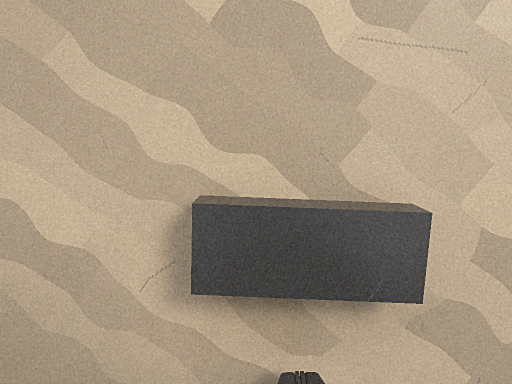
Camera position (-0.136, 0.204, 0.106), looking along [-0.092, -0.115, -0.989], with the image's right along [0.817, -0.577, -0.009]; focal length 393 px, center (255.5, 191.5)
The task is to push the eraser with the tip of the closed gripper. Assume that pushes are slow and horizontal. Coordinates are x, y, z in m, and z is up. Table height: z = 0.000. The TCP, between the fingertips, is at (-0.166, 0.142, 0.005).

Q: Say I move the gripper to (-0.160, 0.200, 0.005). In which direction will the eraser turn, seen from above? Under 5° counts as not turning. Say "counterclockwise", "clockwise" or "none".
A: clockwise

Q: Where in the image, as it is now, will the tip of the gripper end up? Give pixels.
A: (192, 196)

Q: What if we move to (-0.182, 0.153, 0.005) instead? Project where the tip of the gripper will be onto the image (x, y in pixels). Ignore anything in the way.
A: (230, 378)
